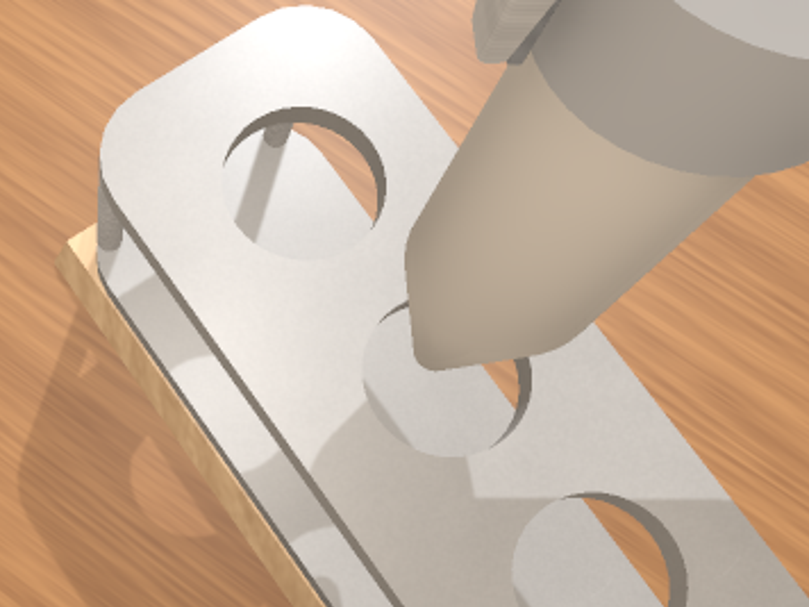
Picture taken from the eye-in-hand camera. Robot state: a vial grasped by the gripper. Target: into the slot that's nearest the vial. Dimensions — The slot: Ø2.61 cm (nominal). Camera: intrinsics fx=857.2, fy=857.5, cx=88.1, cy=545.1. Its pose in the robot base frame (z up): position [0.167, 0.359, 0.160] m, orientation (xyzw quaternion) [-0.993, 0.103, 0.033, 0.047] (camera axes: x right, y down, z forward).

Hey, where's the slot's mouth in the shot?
[447, 374]
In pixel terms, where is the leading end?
[434, 352]
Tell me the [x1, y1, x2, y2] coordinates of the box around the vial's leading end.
[413, 334, 454, 371]
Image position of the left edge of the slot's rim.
[362, 373]
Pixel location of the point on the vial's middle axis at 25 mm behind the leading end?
[513, 255]
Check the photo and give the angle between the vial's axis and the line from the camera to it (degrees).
34
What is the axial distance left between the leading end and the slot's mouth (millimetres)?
1.9
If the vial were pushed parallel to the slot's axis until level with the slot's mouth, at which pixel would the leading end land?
[429, 356]
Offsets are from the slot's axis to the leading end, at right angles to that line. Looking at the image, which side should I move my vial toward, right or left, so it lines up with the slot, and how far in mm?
Right, 2.6 mm
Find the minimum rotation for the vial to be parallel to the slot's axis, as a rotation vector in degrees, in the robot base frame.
[7, -1, -1]
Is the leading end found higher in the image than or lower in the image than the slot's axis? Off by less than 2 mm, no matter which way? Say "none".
Higher
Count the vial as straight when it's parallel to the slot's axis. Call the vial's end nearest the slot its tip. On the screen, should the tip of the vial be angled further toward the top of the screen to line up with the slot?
Yes
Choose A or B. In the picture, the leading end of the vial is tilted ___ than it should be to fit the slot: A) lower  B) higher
A
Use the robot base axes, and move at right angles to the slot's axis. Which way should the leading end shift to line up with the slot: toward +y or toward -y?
-y
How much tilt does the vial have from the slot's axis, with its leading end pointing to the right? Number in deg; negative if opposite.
0
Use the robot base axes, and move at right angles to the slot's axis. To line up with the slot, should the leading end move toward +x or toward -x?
+x
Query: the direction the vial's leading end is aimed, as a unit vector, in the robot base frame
[-0.11, -0.16, -0.98]
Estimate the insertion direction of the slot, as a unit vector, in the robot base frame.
[-0.09, -0.04, -1.00]
